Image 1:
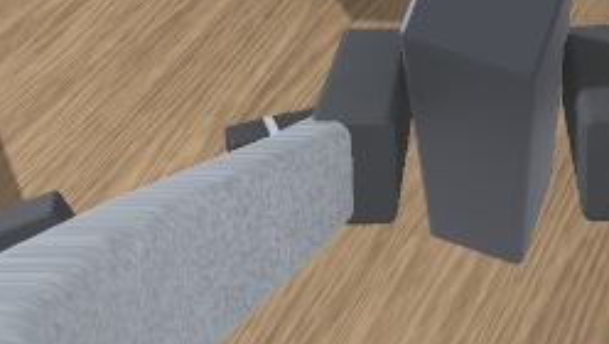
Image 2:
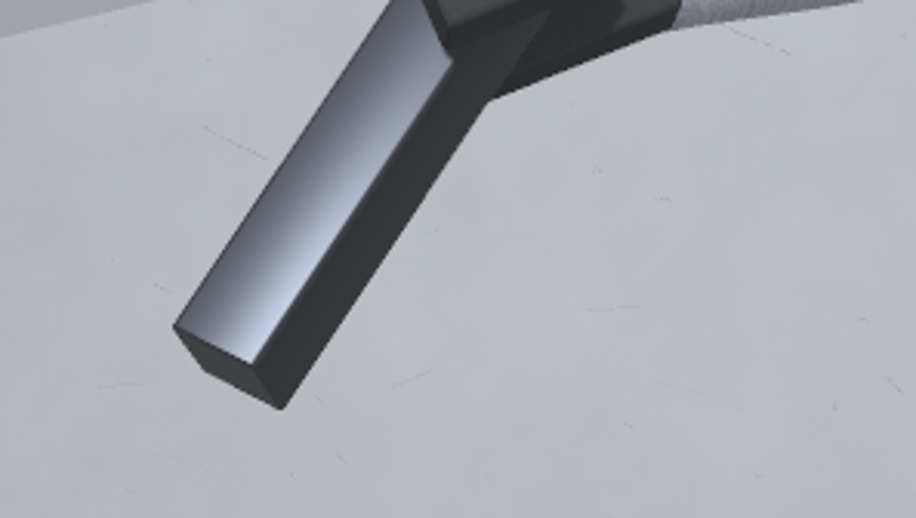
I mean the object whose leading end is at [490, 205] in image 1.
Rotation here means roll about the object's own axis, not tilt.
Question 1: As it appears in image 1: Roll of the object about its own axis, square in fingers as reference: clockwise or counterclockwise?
Clockwise
